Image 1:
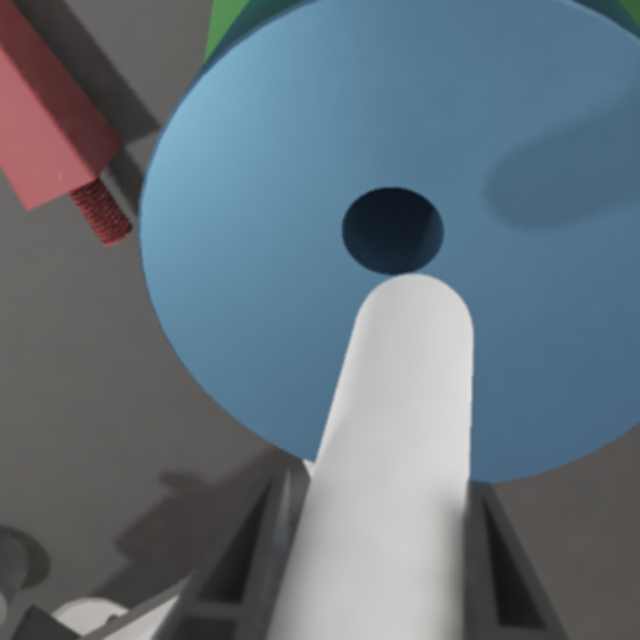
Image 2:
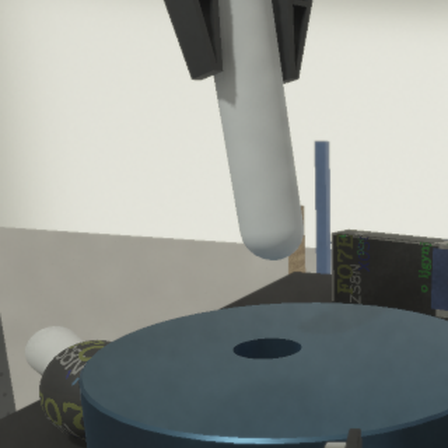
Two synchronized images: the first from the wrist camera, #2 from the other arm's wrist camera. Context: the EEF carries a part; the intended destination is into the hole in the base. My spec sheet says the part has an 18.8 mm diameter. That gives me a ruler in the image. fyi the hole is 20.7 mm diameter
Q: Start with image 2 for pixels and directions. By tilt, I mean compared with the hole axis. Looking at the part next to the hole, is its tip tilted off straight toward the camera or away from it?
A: Its tip is tilted off toward the camera.
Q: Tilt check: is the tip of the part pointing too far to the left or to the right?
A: right
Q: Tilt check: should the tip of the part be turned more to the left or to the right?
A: left
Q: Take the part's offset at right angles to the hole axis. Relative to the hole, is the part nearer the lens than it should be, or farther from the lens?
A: Farther
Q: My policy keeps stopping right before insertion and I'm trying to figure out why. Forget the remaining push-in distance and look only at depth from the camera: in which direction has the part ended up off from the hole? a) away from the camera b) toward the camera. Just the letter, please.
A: a
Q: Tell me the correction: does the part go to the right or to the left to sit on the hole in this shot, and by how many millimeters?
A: To the left, 3.7 millimeters
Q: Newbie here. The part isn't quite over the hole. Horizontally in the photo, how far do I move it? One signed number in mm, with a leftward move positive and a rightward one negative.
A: +3.7 mm
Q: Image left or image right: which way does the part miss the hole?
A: Image right
